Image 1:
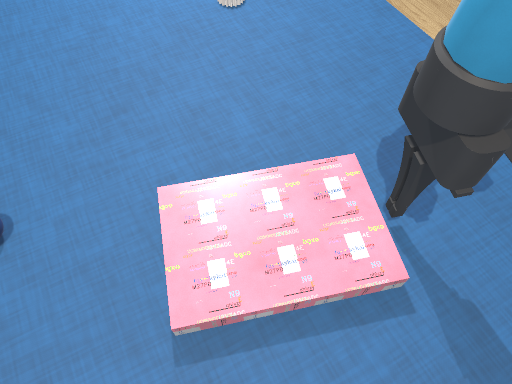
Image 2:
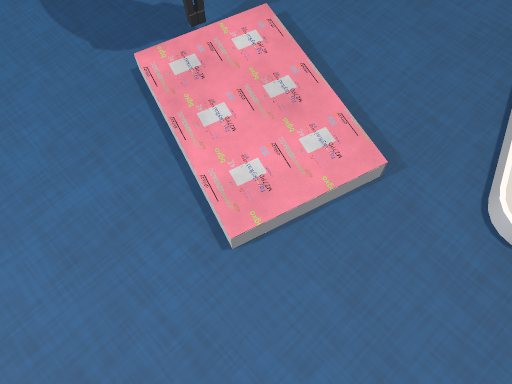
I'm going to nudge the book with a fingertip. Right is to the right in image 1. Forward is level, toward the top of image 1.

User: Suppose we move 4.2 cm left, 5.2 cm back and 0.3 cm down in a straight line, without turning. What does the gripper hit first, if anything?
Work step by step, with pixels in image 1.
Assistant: Path of the gripper's tip: (393, 209) to (359, 258)
Height above the table: 1.8 cm to 1.5 cm
After 1.5 cm, a finger hits the book at (385, 224).
Answer: The book
